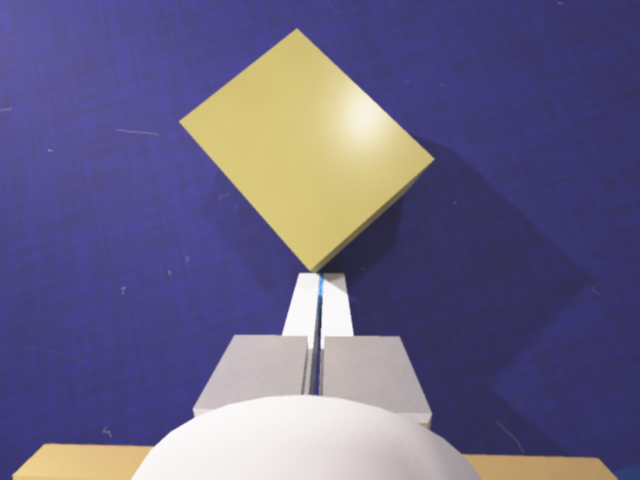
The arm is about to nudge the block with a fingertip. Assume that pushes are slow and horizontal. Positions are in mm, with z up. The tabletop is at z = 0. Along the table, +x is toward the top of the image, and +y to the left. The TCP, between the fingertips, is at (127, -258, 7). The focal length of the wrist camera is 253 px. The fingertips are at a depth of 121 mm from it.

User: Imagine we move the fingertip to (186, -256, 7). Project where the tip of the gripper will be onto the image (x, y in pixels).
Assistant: (317, 176)

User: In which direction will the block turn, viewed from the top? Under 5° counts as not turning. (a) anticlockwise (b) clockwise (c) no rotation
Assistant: c

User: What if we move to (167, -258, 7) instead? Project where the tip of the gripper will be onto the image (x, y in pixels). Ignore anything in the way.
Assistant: (321, 210)

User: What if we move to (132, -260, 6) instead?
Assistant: (326, 281)

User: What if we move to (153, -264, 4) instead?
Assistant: (333, 239)

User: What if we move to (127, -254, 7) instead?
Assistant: (313, 292)

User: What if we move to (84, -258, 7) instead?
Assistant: (322, 387)
